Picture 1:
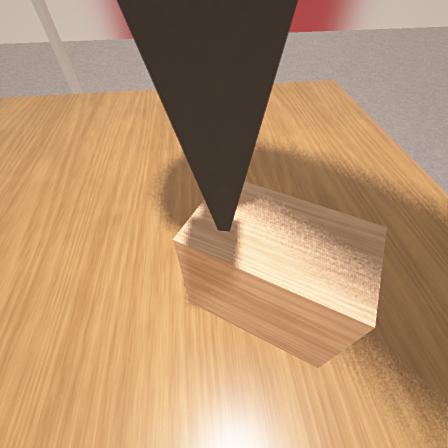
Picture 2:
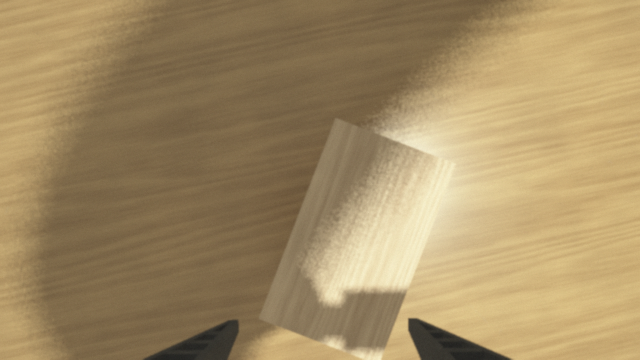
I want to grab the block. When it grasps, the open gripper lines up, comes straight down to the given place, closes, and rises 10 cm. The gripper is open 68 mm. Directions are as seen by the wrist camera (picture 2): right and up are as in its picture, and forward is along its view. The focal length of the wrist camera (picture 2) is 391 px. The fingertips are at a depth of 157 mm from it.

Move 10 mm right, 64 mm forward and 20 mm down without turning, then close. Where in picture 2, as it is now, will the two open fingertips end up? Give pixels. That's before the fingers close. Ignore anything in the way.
[280, 318] and [400, 317]

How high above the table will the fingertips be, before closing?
44 mm

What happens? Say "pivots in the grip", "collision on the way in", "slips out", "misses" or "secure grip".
slips out

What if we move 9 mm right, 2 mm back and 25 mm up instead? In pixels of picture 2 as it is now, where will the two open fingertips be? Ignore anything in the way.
[261, 264] and [433, 262]

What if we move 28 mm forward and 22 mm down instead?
[251, 348] and [394, 347]

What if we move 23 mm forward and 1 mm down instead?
[248, 309] and [396, 307]

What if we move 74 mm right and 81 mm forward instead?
[387, 276] and [499, 275]
